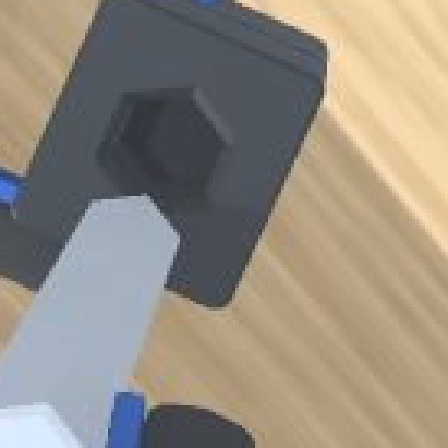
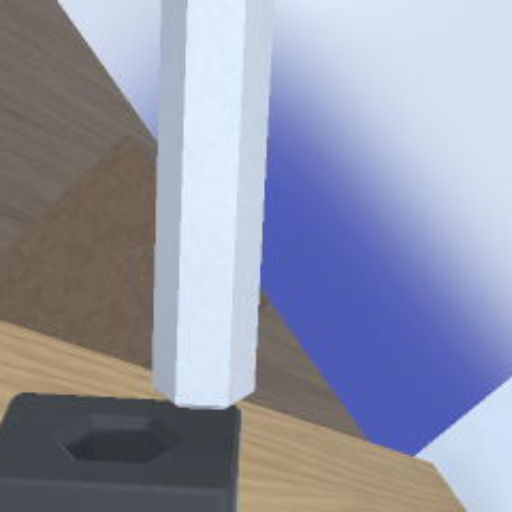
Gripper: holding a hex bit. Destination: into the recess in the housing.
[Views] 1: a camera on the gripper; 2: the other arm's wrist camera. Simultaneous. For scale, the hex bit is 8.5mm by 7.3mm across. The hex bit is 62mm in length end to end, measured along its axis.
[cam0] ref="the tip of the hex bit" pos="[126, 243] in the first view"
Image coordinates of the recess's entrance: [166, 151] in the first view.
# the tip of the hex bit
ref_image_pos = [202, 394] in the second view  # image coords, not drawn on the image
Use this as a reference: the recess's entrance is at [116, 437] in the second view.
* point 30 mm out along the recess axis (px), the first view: [132, 222]
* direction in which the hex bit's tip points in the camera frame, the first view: [0.03, -0.14, 0.99]
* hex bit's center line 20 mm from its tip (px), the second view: [211, 155]
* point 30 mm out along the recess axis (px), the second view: [121, 77]
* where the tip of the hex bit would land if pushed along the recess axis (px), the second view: [201, 441]
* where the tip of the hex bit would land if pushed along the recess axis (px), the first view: [131, 233]

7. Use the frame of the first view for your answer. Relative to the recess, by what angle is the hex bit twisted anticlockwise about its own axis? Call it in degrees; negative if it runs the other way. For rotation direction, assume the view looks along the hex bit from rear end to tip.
+1

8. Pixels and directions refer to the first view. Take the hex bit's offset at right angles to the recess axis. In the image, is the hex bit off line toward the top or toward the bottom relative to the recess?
Toward the bottom

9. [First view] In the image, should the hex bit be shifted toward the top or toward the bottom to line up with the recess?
Toward the top
